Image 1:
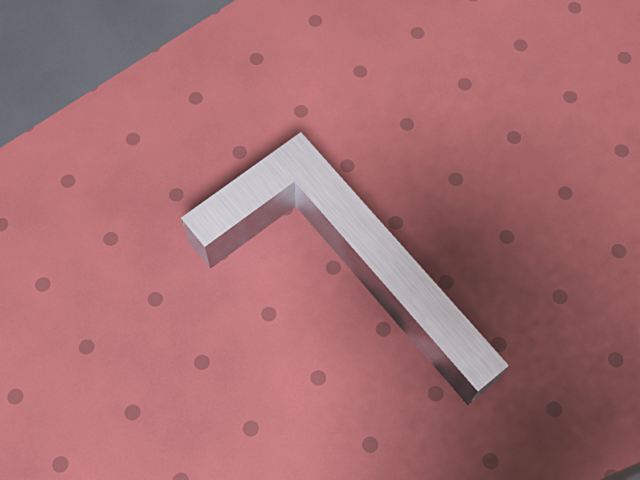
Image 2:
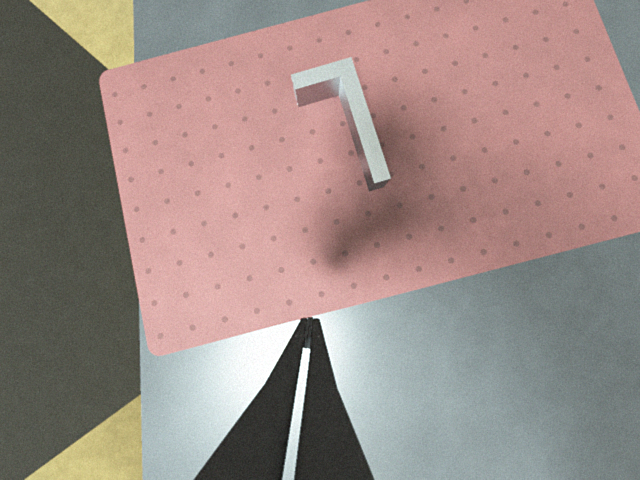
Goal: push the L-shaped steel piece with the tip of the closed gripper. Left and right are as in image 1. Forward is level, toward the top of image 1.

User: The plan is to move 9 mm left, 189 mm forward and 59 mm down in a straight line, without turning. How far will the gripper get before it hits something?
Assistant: About 164 mm
